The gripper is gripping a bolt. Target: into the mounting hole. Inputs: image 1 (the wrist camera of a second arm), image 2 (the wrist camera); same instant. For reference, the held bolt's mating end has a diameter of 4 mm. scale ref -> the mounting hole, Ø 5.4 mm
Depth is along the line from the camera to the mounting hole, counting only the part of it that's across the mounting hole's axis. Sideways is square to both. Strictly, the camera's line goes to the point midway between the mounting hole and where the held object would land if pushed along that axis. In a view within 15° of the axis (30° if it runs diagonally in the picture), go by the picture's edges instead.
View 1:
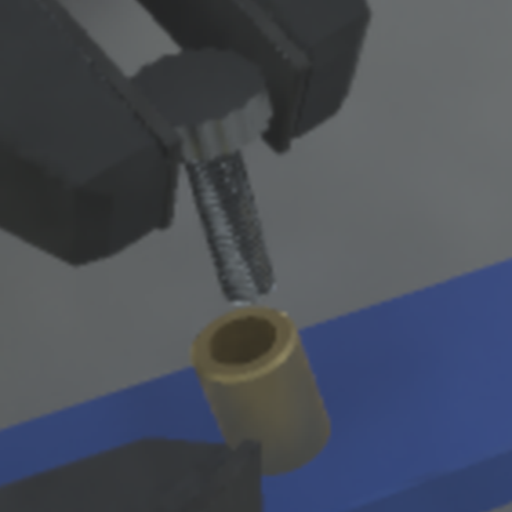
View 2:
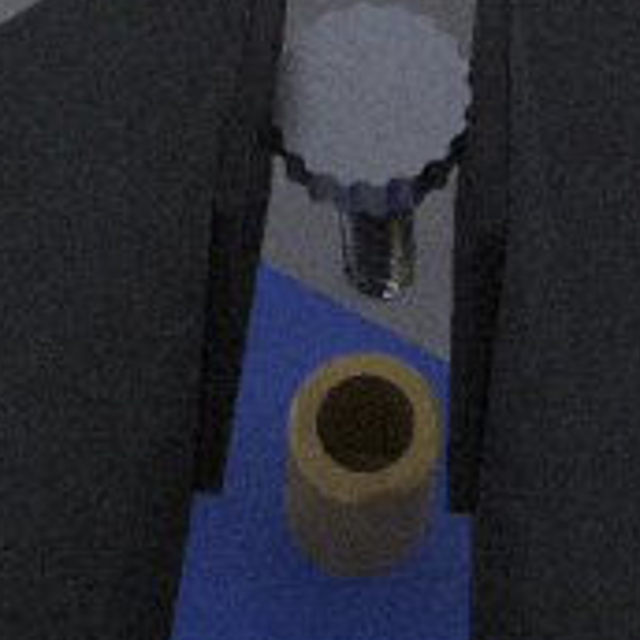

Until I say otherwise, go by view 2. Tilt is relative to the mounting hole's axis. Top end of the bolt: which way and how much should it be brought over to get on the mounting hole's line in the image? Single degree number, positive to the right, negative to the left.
4°

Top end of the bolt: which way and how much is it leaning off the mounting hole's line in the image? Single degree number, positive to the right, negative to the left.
-4°

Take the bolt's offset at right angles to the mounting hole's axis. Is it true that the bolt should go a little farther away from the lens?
No
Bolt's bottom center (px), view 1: [249, 288]
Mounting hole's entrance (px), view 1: [242, 340]
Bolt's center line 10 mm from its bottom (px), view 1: [220, 186]
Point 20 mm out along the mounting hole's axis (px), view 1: [169, 155]
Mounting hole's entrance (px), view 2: [365, 423]
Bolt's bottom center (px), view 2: [380, 268]
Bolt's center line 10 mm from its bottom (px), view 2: [375, 180]
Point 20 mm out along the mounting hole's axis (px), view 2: [382, 265]
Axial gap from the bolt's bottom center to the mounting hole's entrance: 9.1 mm
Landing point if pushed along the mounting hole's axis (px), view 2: [373, 337]
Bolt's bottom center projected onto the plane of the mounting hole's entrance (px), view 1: [279, 367]
